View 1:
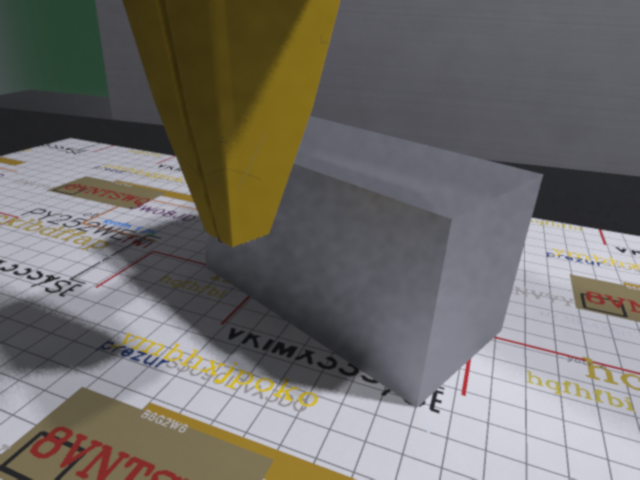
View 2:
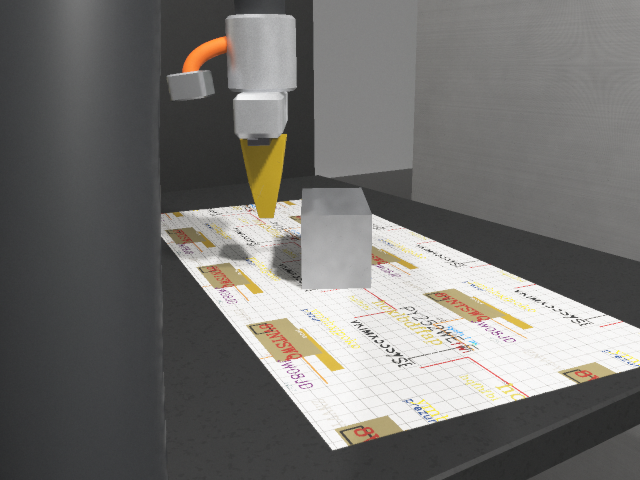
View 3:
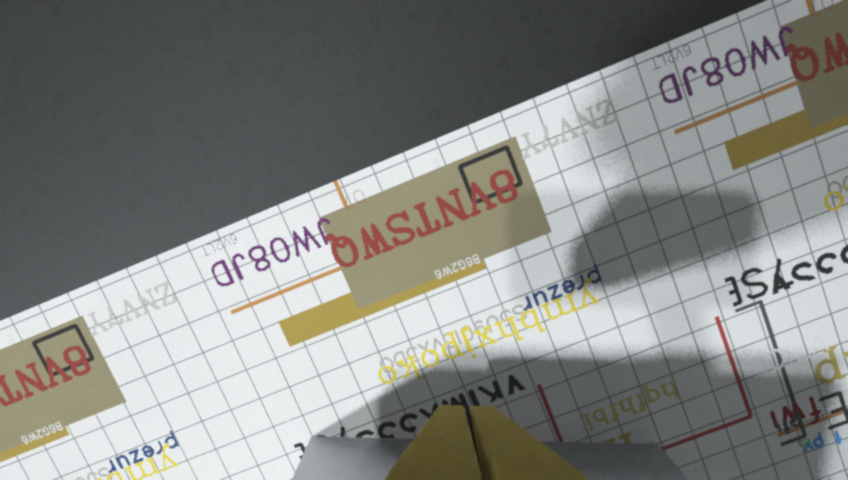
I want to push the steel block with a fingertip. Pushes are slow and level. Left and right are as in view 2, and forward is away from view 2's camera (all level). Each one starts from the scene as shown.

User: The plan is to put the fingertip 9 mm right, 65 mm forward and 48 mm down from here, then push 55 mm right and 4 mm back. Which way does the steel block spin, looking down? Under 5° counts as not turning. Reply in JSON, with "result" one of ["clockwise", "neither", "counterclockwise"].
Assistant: {"result": "clockwise"}

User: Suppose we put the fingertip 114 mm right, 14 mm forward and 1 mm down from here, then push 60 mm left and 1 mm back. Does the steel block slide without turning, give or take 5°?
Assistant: Yes

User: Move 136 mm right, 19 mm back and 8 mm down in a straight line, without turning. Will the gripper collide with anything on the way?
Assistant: Yes.

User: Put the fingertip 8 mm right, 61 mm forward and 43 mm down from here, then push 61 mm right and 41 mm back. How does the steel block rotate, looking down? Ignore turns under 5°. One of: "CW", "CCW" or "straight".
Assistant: CW

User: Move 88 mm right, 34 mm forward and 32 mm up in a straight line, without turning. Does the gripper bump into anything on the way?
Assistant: Yes.

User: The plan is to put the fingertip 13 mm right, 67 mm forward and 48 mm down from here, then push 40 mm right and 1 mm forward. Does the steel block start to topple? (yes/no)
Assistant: no

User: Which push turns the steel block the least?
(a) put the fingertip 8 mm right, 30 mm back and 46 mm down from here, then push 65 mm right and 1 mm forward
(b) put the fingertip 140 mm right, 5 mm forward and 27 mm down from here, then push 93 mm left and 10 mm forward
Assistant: (b)

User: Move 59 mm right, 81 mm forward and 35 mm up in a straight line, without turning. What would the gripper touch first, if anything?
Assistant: Nothing

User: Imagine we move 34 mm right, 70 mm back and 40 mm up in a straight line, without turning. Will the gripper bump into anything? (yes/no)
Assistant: no

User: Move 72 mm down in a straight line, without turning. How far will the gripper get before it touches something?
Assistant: About 56 mm
